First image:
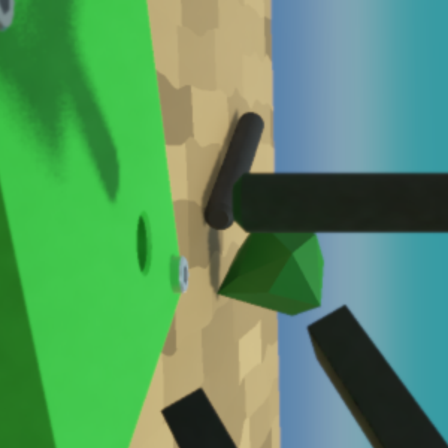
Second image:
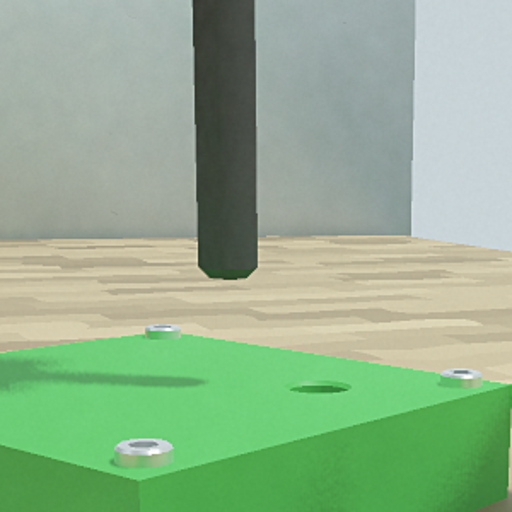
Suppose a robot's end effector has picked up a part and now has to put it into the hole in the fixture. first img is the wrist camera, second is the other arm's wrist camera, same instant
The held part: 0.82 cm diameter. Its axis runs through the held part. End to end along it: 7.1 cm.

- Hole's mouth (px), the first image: (144,243)
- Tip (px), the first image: (234,202)
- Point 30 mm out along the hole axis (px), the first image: (347,243)
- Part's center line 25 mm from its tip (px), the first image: (416,202)
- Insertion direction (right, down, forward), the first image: [-1.00, 0.00, 0.00]
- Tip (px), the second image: (228,277)
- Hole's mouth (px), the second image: (318,386)
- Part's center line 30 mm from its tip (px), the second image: (224,52)
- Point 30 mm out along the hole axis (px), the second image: (318,171)
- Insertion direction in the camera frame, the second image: [-0.03, 0.97, 0.25]
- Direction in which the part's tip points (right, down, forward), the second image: [-0.03, 0.97, 0.25]
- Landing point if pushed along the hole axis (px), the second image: (229,384)
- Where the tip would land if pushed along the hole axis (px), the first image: (124,202)

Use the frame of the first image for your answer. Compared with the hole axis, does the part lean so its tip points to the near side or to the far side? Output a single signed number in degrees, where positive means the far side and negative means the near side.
0
